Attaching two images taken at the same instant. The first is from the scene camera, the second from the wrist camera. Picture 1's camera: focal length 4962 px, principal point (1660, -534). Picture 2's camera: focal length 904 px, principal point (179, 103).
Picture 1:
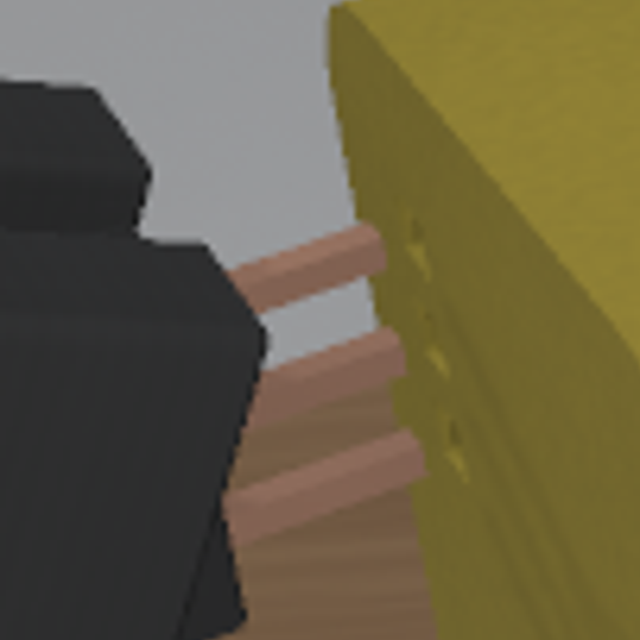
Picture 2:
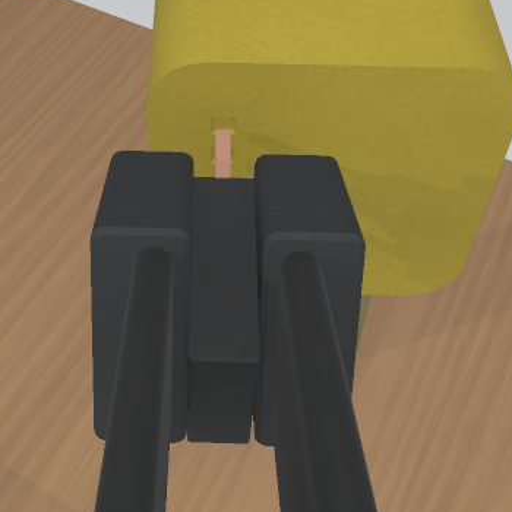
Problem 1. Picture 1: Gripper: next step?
It's lined up and straight, so push it straight in.
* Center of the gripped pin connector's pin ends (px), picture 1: (398, 349)
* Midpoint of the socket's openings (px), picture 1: (432, 339)
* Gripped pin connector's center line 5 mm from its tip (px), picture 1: (279, 392)
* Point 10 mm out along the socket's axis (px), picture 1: (191, 425)
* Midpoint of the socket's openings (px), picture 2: (222, 155)
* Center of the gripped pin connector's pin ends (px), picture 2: (221, 164)
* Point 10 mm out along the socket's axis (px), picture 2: (222, 225)
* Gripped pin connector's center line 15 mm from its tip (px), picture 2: (221, 275)
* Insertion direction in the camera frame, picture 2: [0.03, -0.71, 0.70]
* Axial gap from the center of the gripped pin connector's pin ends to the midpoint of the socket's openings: 1.4 mm
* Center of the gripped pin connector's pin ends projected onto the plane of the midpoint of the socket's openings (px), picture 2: (221, 155)
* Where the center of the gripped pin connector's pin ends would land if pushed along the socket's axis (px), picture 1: (431, 338)
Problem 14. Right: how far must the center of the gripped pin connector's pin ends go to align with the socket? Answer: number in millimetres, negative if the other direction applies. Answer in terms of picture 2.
+0.1
